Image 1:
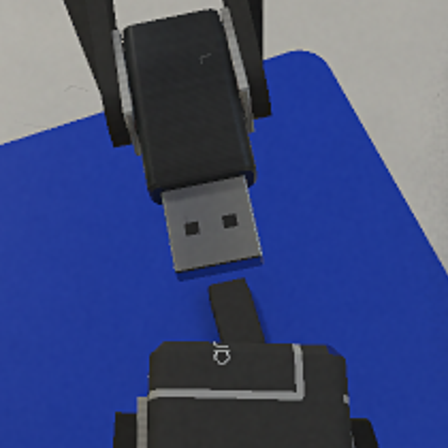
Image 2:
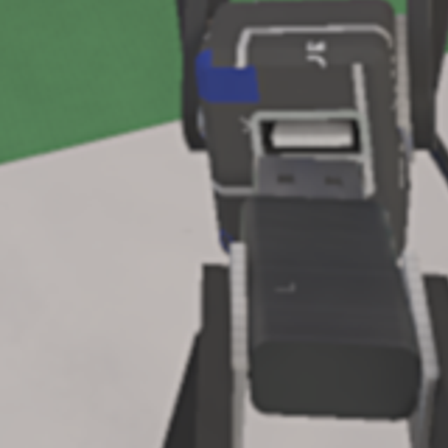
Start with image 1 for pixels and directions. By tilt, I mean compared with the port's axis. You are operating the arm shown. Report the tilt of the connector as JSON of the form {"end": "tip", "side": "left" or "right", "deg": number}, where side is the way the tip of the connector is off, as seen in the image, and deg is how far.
{"end": "tip", "side": "right", "deg": 10}

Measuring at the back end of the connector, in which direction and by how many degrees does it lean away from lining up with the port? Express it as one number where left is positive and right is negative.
+10°

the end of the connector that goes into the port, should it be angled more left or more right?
left

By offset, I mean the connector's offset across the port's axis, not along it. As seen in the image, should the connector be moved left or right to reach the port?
Right

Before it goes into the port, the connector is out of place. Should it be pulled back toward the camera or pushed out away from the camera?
Pushed out

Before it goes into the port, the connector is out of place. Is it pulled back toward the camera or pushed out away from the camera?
Pulled back

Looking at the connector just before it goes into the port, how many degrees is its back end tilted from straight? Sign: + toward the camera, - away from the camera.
+3°
